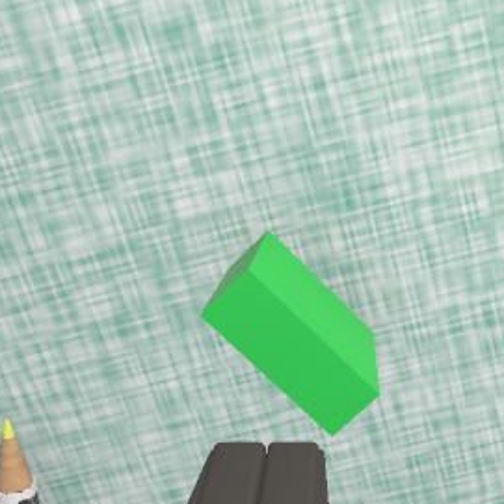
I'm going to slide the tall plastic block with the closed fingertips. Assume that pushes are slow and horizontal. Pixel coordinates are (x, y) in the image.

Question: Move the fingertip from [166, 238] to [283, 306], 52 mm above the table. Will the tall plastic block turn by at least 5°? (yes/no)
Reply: yes

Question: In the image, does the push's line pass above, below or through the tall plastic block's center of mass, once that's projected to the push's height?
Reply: Above it

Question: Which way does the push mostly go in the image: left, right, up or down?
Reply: right
